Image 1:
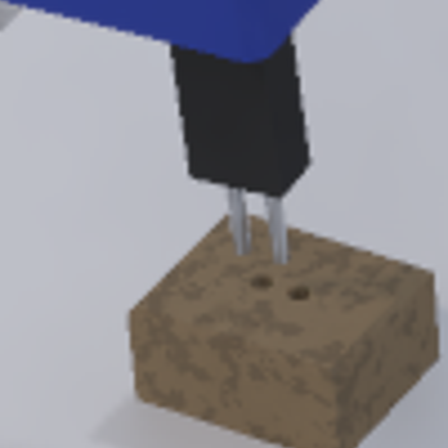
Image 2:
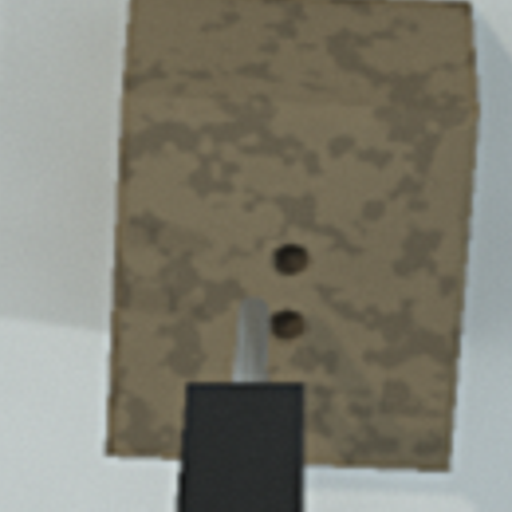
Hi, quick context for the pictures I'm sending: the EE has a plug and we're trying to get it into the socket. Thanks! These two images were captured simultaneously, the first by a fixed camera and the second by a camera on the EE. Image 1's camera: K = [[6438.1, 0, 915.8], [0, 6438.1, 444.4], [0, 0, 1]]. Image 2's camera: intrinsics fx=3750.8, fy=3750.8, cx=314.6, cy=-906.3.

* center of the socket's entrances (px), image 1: (280, 287)
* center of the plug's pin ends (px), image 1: (262, 255)
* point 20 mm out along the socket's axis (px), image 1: (255, 6)
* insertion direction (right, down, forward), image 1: [0.01, 0.78, 0.62]
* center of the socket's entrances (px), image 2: (288, 295)
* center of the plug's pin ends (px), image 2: (254, 344)
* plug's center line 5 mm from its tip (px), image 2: (248, 444)
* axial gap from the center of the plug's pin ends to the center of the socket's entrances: 3 mm
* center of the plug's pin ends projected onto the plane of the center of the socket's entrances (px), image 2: (255, 286)
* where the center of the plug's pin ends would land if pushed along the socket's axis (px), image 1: (266, 295)
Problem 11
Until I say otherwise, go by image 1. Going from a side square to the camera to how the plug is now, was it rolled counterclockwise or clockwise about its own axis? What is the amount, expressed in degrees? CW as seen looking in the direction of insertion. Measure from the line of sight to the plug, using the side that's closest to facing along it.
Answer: Can't tell exactly from this view: somewhere between 41° clockwise and 12° clockwise. A closer look or another angle would help.
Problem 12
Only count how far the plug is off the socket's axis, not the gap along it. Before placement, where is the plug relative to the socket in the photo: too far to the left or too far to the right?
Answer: It's too far to the left.
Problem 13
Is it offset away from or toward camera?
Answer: Toward
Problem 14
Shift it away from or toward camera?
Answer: Away
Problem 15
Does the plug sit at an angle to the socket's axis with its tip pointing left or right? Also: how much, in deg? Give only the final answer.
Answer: right, 3°
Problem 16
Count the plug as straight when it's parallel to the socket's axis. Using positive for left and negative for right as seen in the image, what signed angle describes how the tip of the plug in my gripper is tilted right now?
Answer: -3°
